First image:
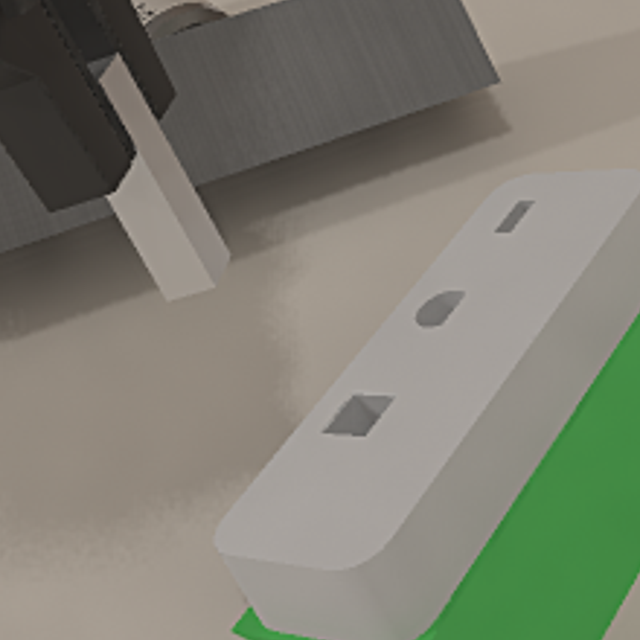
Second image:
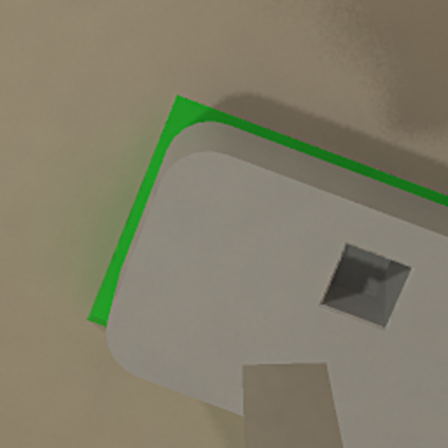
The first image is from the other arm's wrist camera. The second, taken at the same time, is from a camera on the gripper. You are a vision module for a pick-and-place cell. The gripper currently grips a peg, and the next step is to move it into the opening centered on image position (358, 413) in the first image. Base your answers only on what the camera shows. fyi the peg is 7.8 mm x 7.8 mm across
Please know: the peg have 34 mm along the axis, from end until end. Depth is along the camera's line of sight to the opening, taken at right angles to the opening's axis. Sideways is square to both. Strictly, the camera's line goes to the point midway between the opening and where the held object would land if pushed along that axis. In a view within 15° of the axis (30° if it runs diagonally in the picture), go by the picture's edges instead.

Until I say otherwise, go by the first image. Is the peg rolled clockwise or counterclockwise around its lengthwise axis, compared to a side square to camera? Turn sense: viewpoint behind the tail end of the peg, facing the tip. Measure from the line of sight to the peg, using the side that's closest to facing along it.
clockwise

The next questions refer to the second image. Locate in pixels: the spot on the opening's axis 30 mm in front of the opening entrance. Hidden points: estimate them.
(408, 409)

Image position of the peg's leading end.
(285, 402)

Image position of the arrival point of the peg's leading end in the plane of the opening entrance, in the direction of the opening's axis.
(268, 253)

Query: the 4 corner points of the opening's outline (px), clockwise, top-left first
(347, 244), (412, 268), (385, 328), (322, 305)

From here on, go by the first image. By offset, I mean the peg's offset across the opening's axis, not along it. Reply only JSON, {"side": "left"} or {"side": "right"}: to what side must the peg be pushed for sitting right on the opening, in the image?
{"side": "right"}

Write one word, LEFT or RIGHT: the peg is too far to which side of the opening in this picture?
LEFT

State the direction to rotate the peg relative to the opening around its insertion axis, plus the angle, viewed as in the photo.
clockwise, 23.6°

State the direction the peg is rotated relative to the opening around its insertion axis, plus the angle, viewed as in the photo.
counterclockwise, 23.6°

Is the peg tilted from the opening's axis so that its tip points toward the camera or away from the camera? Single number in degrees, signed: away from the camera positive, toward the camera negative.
0.0

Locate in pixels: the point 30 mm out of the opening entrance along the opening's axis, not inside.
(274, 258)

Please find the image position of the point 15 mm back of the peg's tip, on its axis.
(150, 191)

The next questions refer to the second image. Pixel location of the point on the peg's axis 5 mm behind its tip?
(288, 431)

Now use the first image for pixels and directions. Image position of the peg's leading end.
(199, 278)

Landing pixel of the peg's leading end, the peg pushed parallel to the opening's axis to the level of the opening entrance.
(311, 475)

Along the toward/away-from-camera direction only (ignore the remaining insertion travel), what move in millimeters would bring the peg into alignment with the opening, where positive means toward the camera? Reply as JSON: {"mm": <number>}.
{"mm": -8.3}

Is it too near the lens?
Yes

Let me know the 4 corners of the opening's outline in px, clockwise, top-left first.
(353, 392), (395, 395), (364, 434), (321, 431)

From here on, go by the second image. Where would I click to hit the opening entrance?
(366, 287)
